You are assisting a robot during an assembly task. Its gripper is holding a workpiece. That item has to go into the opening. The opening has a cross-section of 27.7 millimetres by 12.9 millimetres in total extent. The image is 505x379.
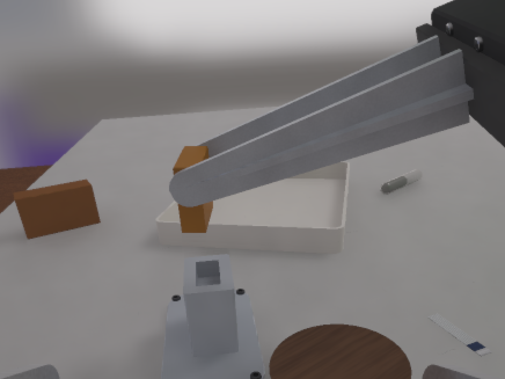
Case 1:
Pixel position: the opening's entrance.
[207, 272]
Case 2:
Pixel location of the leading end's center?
[198, 219]
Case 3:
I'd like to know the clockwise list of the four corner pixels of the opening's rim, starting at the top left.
[195, 262], [218, 259], [221, 284], [195, 286]
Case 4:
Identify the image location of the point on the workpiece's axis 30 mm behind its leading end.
[191, 163]
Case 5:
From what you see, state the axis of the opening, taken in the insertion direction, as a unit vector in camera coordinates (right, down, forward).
[0.06, 0.86, 0.51]
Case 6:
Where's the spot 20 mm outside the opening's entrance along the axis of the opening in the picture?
[204, 238]
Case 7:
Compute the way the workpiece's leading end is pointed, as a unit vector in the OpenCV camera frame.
[0.04, 0.79, 0.61]
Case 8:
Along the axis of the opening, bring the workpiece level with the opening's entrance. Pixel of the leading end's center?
[204, 271]
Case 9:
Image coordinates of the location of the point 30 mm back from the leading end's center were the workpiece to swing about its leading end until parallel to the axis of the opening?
[191, 160]
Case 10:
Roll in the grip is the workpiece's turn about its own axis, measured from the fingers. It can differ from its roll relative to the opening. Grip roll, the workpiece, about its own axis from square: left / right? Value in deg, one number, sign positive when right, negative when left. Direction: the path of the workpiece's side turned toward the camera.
0
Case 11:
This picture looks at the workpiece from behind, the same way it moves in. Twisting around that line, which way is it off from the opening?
Clockwise.
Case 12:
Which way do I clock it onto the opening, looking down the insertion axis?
Counterclockwise
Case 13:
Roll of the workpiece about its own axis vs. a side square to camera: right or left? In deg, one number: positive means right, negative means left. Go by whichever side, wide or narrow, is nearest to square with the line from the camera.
-12
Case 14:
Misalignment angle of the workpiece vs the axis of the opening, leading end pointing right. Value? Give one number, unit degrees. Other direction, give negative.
0
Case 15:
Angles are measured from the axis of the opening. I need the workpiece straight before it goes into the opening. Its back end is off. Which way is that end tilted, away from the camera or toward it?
Toward the camera.
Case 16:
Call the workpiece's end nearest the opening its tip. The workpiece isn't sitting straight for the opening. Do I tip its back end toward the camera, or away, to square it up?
Away
